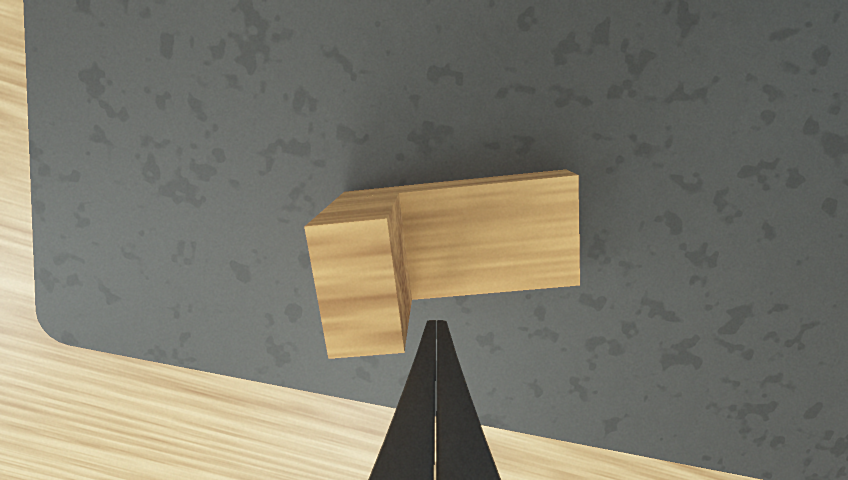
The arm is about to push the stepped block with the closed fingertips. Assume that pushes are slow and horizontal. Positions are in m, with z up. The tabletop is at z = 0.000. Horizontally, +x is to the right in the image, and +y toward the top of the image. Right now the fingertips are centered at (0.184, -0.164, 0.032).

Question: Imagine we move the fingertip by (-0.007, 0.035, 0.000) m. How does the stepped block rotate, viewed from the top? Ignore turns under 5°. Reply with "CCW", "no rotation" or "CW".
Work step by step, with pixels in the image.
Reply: The push goes from (436, 330) to (408, 204).
In the image, it goes mostly up.
The center of mass is at (425, 248). Projected to the push's height, it's at (423, 266).
The push's line passes through the center of mass.
Pushing up, through the center of mass, slides it with almost no turn.
Answer: no rotation
